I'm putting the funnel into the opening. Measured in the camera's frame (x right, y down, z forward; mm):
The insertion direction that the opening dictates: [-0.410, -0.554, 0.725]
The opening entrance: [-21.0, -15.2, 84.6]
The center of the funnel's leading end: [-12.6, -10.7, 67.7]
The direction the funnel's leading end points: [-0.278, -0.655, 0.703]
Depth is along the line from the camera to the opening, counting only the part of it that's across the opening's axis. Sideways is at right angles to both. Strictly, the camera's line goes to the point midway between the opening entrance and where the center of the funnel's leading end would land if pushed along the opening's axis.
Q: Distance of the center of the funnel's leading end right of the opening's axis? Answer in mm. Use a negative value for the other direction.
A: +3.3
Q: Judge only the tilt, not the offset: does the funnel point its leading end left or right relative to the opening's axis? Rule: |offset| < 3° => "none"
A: right
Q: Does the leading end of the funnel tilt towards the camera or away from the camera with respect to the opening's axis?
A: towards
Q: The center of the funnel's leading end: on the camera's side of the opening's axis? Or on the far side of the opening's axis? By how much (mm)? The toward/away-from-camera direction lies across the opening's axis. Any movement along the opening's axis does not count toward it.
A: 6.0 mm to the camera's side
